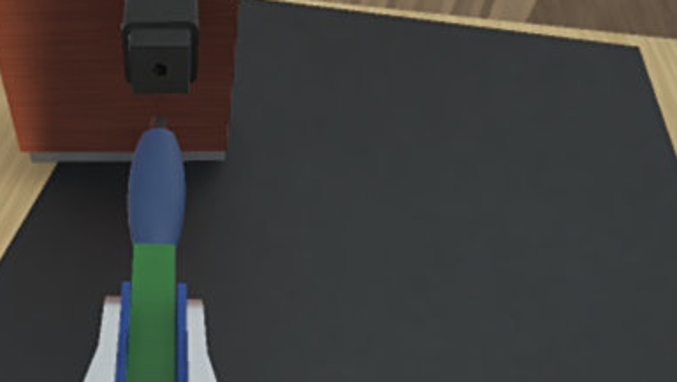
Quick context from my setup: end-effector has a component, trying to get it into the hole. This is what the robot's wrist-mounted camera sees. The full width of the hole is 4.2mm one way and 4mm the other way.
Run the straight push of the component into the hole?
Yes. It's lined up and straight, so guide it straight in.
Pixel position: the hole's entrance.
(160, 70)
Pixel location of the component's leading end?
(158, 120)
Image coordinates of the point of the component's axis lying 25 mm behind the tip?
(156, 201)
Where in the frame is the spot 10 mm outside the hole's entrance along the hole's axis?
(159, 95)
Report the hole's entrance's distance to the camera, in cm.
15.6 cm
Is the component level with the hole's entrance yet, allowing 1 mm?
No
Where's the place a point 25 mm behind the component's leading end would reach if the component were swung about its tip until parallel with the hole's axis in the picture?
(156, 201)
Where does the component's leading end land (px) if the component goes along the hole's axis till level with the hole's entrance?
(160, 70)
